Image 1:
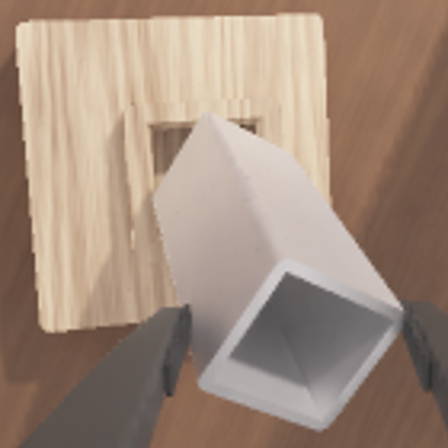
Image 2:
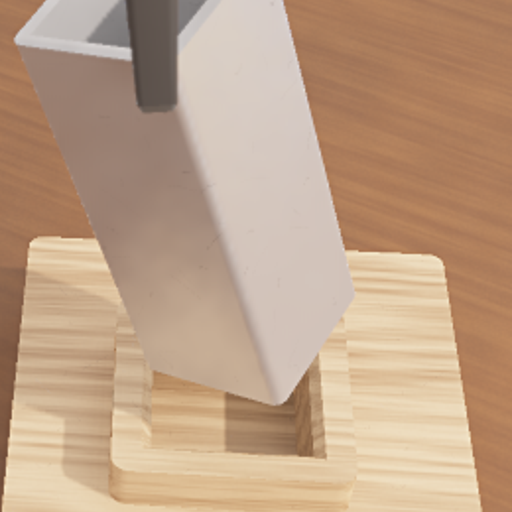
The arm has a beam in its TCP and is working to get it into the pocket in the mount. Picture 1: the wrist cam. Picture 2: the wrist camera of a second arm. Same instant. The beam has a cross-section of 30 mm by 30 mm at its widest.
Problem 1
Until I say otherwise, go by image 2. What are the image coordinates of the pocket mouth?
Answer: (231, 385)
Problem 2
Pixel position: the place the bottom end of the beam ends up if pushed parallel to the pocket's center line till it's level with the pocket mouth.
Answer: (239, 392)
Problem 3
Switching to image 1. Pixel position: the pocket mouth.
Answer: (208, 179)
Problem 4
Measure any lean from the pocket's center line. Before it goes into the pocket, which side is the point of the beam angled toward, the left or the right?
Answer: It's angled toward the left.
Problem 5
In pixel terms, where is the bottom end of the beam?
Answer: (224, 179)
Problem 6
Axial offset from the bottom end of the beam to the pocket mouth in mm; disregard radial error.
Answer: 18.0 mm
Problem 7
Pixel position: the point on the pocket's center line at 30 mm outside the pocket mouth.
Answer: (225, 189)
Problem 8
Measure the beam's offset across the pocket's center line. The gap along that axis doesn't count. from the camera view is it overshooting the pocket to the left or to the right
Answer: to the right
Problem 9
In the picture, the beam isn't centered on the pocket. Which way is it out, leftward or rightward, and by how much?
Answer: Rightward, 1.7 mm
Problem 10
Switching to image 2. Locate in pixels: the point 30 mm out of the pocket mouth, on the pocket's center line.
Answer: (249, 276)
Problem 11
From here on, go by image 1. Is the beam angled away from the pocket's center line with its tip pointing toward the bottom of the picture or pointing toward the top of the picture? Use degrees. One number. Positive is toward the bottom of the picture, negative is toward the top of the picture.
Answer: -19
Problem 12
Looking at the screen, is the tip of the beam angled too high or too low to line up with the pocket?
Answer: Too high
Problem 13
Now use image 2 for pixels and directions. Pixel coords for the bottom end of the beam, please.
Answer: (250, 329)
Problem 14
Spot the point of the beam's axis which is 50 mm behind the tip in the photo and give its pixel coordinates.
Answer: (184, 128)
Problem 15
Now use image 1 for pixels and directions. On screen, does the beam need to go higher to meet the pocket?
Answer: No
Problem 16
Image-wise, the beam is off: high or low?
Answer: High
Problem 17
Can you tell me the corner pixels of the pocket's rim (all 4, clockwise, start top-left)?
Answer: (151, 129), (257, 123), (262, 227), (158, 236)
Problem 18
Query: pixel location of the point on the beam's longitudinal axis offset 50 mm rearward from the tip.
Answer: (268, 273)
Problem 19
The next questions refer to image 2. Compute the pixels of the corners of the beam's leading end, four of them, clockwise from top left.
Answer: (222, 258), (359, 290), (281, 408), (144, 367)
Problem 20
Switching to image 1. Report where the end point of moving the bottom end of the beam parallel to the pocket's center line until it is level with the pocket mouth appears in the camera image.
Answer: (213, 174)
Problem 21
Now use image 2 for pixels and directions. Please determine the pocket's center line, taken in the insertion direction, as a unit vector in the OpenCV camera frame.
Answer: [0.03, 0.64, 0.77]
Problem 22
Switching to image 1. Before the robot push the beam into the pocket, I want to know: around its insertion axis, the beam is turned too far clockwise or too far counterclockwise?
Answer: Too far clockwise
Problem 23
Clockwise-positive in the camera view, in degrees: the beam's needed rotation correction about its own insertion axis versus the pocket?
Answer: -31°
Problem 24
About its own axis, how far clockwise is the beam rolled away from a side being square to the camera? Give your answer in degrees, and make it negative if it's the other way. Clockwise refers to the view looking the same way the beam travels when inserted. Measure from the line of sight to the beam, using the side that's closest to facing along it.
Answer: -36
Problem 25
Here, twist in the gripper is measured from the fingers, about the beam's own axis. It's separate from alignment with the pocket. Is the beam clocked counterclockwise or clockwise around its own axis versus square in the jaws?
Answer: Clockwise
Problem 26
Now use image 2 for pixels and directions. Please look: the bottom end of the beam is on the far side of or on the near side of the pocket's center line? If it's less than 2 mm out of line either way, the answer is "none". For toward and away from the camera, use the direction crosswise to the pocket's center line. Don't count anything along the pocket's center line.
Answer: none
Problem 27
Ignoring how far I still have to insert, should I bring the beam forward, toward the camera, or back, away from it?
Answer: I should bring it back.
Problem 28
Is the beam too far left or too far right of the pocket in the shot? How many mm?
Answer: Right, 1.7 mm
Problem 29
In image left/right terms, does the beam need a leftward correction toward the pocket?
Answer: Yes
